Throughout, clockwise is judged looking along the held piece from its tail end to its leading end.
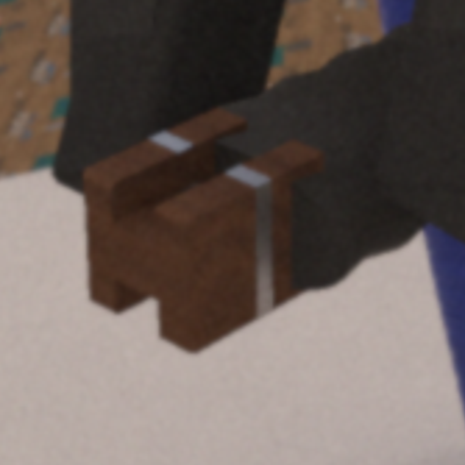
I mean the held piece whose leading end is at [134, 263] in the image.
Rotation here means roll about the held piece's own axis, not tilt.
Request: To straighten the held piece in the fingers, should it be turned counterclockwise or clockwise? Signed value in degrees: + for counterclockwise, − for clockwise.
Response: -15

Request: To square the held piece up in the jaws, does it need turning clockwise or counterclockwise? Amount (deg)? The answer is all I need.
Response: 15° clockwise
